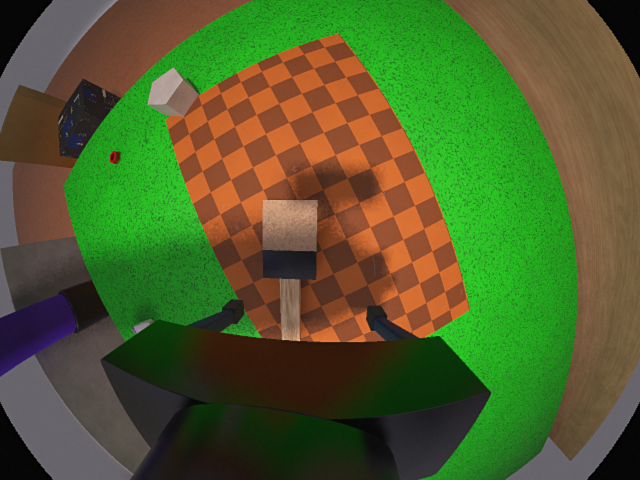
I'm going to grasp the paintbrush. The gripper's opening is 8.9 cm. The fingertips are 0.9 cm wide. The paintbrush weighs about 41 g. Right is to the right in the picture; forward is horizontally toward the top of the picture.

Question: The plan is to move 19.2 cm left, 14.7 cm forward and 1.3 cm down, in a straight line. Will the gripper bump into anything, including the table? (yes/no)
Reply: no

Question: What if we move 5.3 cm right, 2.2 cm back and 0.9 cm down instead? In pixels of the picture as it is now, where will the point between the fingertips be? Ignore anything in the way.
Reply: (372, 331)

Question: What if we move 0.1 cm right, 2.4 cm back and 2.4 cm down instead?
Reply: (308, 325)

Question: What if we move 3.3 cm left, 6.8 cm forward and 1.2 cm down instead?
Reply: (259, 214)

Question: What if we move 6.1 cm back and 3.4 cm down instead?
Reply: (308, 354)

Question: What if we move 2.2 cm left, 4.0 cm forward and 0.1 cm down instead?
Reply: (271, 255)

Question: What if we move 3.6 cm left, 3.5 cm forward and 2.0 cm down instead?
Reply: (259, 258)

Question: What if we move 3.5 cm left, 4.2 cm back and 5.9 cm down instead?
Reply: (275, 323)

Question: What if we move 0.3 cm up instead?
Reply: (304, 313)
